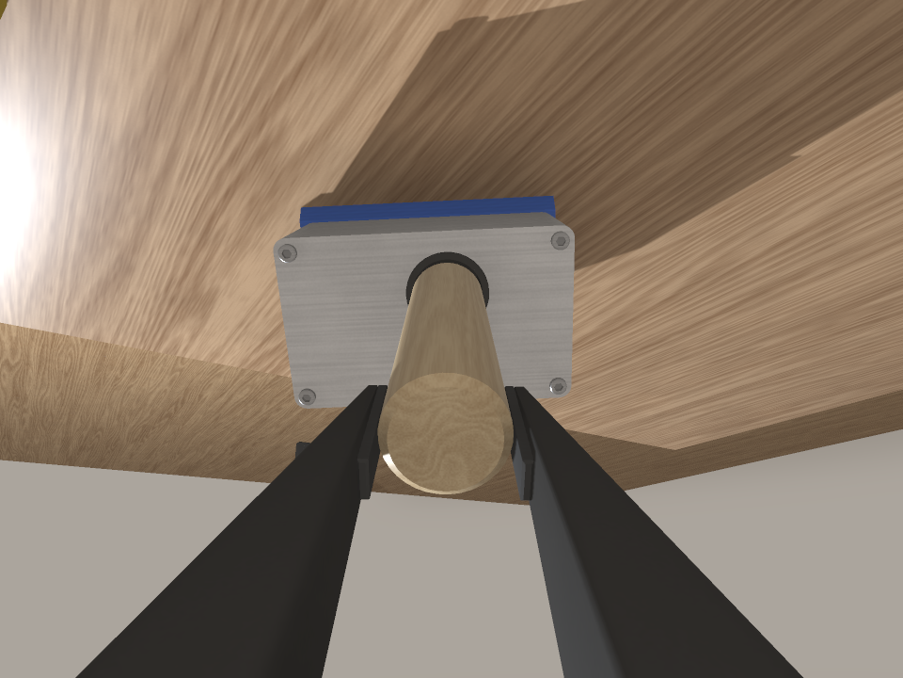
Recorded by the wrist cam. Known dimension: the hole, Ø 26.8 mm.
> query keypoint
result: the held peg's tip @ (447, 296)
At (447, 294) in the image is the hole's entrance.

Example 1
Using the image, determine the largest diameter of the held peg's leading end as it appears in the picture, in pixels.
59

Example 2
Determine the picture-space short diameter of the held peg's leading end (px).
57

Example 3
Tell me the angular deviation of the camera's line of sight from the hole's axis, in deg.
14

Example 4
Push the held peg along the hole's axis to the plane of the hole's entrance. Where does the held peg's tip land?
(447, 294)

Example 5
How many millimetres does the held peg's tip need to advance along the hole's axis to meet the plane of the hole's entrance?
Unclear when looking along the axis: roughly 0 to 7 mm. A look from the side would settle it.

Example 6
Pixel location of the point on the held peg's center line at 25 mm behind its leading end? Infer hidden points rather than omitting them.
(446, 315)

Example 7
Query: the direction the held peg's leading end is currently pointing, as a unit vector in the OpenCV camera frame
[0.00, -0.32, 0.95]

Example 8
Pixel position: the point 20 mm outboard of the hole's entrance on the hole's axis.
(447, 308)
